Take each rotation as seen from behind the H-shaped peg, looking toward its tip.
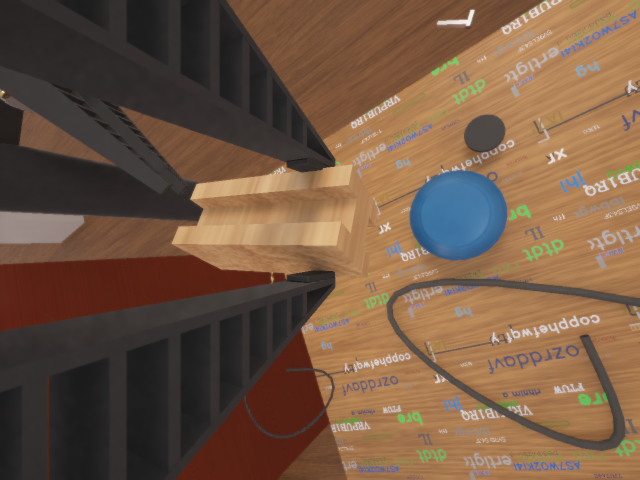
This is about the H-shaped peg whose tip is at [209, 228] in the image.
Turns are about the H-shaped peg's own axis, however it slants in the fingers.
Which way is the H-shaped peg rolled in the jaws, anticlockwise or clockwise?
Clockwise

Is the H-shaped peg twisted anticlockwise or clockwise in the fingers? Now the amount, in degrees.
Clockwise, 25 degrees
